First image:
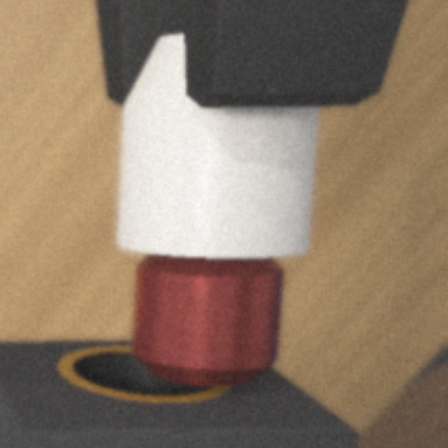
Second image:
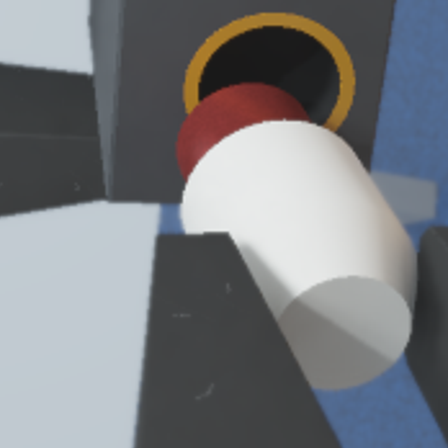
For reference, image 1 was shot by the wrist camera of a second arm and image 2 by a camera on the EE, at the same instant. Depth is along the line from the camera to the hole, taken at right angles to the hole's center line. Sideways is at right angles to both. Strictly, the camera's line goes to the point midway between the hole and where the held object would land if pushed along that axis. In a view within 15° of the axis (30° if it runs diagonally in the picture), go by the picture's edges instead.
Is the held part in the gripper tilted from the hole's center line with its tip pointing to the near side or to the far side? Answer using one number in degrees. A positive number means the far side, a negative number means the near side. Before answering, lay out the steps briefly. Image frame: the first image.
If it were straight, the held part would be seen about 72° from end-on
It's seen about 78° from end-on
Its back end leans 78 - 72 = 6° to the far side, so its tip points to the near side
=> -6

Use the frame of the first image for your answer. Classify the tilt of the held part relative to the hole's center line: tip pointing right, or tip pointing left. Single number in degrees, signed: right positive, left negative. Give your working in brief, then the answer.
Tip at (202, 374)
20 mm back along its center line: (213, 189)
If it were straight, that would be at (223, 192)
The difference has a component of 9.4 px left
At about 10.24 px/mm, that's 9.4 / 10.24 = 0.9 mm
Its back end leans asin(0.9 / 20) = 3° that way, so its tip points right
=> +3

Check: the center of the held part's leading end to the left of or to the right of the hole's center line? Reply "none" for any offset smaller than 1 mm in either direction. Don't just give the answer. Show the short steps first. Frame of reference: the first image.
Tip at (202, 374), hole at (143, 372)
Gap along the axis ≈ 0.7 mm
Pushed straight in, it lands at (201, 381)
Its miss has a component of 58.2 px right
Scale that way ≈ 9.63 px/mm
Offset = 58.2 / 9.63 = 6.0 mm
=> Right

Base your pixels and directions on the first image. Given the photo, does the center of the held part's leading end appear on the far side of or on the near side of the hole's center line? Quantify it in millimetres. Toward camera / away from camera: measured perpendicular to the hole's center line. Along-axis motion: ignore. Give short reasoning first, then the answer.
The first image: tip at (202, 374), hole at (143, 372)
The second image: tip at (238, 133), hole at (268, 89)
Let g be the gap along the axis, d the offset away from the first image's camera, and s the offset to the right in the first image
s ≈ 6.0 mm
In the first image it looks 0.4 mm out along the axis: 0.95 g + 0.32 d - 0.01 s = 0.4
In the second image it looks -4.7 mm across the axis (right is positive): 0.73 d - 0.69 s = -4.7
Solving: g = 0.7 mm, d = -0.8 mm
=> 0.8 mm to the near side
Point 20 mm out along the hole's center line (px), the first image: (161, 194)
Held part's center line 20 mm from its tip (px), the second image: (290, 234)
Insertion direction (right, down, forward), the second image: [0.06, -0.41, 0.91]
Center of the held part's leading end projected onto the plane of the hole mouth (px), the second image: (237, 130)

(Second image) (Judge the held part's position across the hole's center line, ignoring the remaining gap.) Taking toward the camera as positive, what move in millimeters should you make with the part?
4.0 mm

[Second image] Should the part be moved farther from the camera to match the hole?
No

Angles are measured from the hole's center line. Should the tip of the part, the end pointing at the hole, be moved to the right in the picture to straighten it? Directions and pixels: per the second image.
Yes

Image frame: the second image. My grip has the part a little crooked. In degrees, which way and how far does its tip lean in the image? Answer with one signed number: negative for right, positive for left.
6°
